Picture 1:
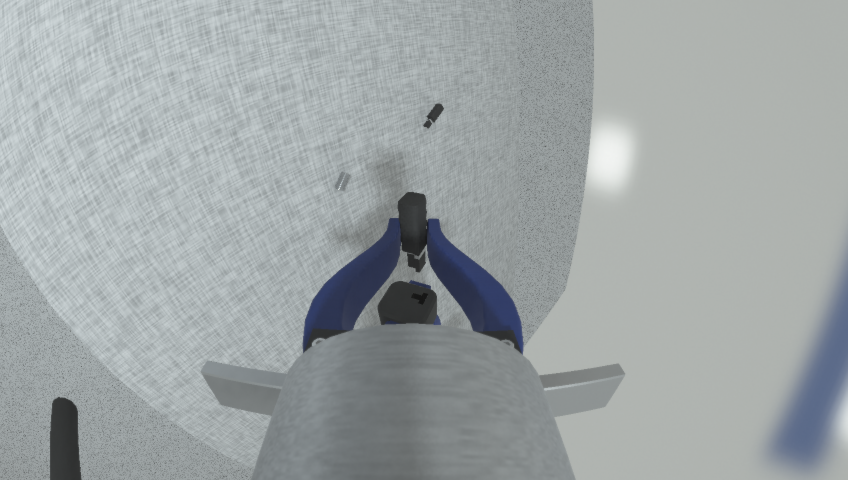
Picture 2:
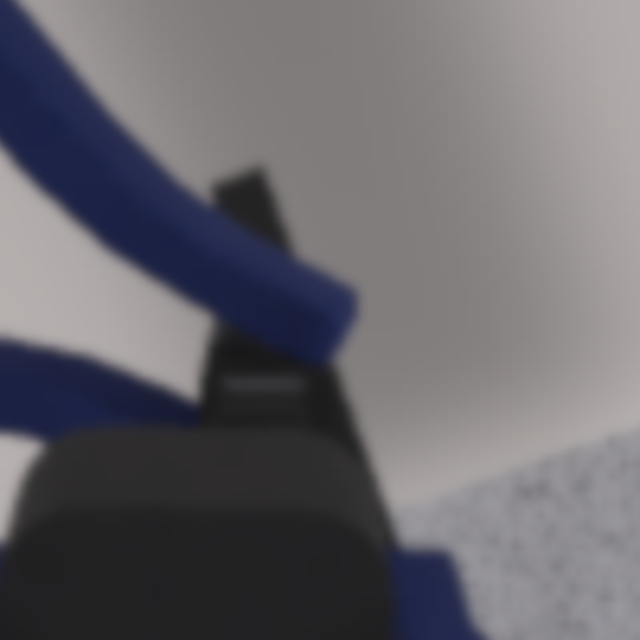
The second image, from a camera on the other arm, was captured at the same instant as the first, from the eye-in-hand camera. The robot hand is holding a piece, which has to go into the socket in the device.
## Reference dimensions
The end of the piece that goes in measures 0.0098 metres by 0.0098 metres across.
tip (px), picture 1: (416, 266)
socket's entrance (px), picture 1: (418, 296)
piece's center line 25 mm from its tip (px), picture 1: (414, 236)
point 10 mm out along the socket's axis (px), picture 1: (418, 288)
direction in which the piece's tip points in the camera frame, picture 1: [0.03, 0.80, 0.60]
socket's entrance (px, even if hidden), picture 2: (255, 542)
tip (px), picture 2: (259, 454)
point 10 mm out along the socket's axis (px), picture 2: (253, 506)
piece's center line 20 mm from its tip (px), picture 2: (264, 406)
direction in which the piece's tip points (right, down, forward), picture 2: [-0.01, 0.41, -0.91]
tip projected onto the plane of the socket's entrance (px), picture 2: (266, 553)
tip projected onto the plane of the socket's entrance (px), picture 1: (417, 295)
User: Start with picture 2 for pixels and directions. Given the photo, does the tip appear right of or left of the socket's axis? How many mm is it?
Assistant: 1.0 mm right
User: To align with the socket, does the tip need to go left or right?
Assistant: left
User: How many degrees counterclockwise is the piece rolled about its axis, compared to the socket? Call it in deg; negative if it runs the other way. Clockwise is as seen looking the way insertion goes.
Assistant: -2
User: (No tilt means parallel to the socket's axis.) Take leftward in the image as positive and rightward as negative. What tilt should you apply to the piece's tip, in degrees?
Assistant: -3°
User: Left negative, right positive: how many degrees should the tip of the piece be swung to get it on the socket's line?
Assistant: 3°
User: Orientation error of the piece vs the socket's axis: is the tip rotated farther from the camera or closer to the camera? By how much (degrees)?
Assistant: 2 deg closer
